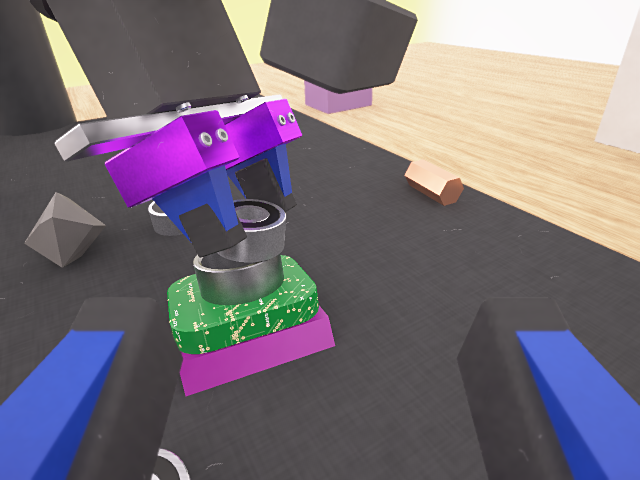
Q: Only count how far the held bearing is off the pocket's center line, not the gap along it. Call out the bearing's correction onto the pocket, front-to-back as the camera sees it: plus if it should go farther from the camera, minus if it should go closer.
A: +2 mm
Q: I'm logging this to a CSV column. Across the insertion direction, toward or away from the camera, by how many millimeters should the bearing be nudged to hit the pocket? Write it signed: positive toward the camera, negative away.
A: -2
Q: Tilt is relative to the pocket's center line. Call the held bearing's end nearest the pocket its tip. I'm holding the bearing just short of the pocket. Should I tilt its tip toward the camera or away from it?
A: Toward the camera.
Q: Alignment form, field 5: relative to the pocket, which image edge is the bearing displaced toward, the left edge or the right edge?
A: Right edge
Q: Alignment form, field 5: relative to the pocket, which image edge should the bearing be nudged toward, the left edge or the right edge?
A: Left edge
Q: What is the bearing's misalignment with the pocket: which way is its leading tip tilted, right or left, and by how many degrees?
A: Left, 9 degrees
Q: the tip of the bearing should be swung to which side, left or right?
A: right
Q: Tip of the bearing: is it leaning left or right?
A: Left.
